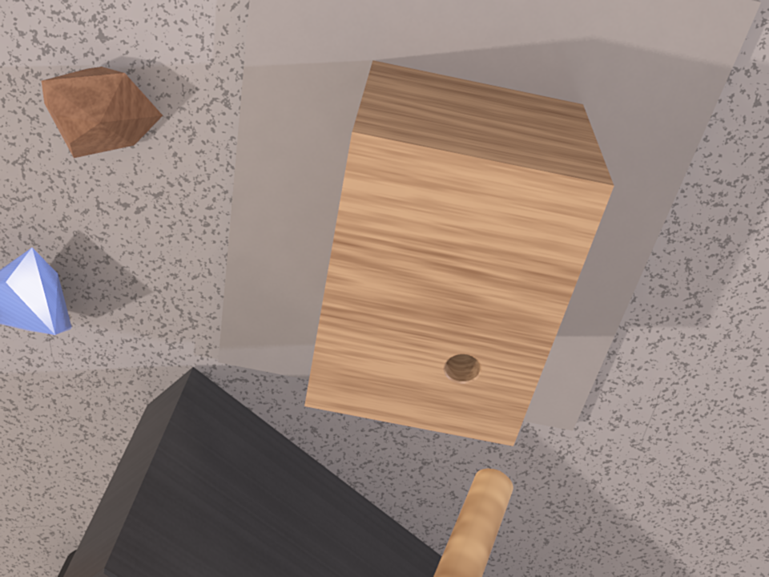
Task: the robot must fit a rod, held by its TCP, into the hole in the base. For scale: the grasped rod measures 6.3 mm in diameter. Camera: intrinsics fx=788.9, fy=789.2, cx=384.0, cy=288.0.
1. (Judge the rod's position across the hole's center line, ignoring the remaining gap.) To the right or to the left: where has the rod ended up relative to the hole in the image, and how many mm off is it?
To the right, 5.1 mm

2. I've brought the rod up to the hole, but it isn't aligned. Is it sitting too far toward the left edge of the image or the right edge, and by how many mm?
The right edge, 5.1 mm

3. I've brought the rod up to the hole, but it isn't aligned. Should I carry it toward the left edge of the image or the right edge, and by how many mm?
The left edge, 5.1 mm

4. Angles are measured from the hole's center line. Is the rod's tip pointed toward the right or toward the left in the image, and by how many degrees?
Toward the right, 18°
